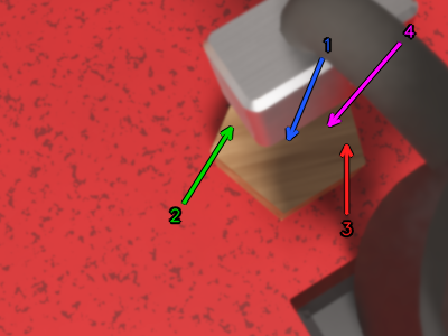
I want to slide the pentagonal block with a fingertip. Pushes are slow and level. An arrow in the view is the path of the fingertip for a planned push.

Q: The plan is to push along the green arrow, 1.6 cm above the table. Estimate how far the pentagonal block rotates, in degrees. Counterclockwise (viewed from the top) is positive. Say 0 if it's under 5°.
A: -30
